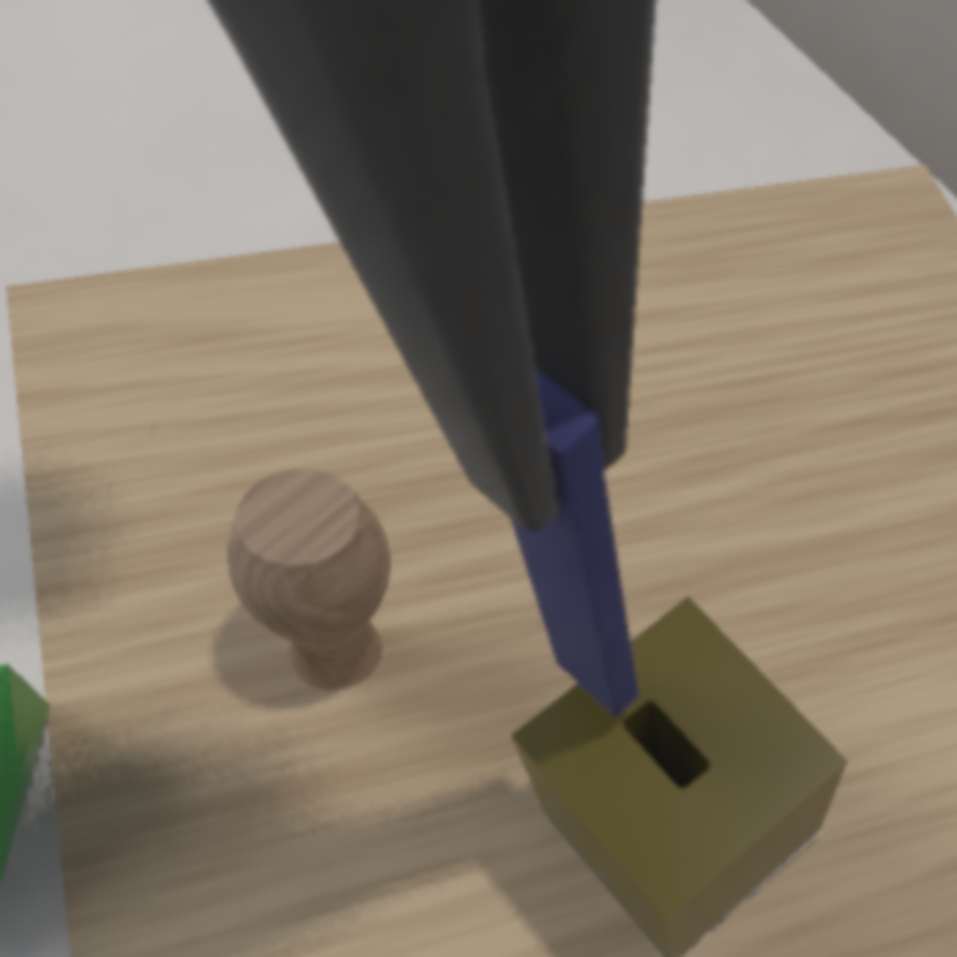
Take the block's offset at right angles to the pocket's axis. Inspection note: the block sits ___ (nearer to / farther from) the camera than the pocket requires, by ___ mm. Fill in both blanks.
Farther from, 11.4 mm

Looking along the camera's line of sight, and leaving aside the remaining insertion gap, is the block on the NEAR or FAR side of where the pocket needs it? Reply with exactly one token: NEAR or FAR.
FAR

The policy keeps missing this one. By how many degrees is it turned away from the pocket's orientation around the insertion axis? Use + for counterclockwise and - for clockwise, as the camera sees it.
6°

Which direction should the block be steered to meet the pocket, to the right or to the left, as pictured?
It should be steered to the right.

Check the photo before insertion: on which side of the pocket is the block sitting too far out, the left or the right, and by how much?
The left, 10.5 mm

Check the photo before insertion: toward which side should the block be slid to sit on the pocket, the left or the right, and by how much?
The right, 10.5 mm
